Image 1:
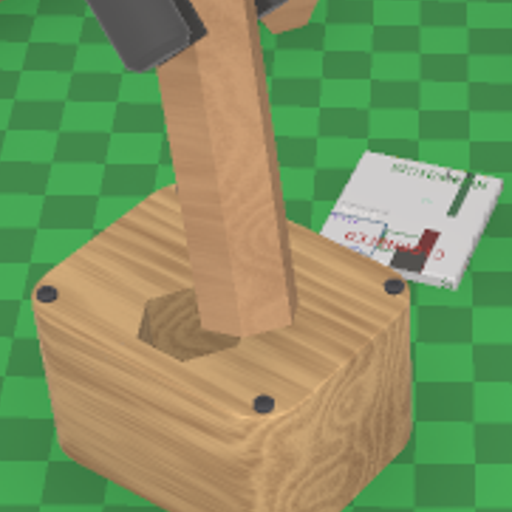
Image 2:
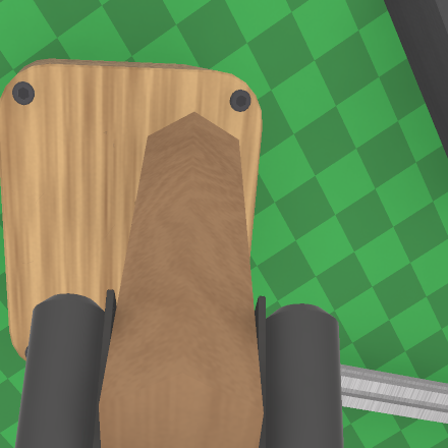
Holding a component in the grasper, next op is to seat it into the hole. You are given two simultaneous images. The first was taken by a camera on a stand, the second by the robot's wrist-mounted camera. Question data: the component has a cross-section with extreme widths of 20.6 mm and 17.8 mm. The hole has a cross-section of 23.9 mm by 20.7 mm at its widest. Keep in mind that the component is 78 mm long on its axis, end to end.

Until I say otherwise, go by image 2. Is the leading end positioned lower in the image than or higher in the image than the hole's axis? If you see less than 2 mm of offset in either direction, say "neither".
Higher

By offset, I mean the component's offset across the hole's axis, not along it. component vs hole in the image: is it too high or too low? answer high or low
high

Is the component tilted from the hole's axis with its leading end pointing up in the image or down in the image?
Up

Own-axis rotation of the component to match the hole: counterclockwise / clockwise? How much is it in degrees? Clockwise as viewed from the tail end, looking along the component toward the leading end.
Clockwise, 1.9°

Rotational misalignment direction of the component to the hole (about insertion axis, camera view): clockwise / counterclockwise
counterclockwise

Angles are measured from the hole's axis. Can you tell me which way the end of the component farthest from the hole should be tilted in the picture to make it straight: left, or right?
Right

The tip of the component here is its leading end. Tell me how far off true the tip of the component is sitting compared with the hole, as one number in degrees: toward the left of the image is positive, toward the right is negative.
-10.9°
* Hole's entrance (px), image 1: [192, 322]
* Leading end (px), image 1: [250, 315]
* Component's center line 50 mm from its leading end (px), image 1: [211, 70]
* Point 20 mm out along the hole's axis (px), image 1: [183, 246]
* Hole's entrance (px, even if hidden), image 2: [180, 229]
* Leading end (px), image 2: [192, 163]
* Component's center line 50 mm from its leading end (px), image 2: [185, 304]
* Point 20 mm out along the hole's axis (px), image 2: [197, 254]
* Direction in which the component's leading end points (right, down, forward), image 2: [0.04, -0.63, 0.77]
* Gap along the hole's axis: 9.9 mm
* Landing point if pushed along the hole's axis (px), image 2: [183, 155]
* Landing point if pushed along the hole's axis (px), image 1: [253, 352]

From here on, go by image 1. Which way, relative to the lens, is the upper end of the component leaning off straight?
Away from the lens

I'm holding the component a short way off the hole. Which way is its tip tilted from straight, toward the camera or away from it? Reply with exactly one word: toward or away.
toward
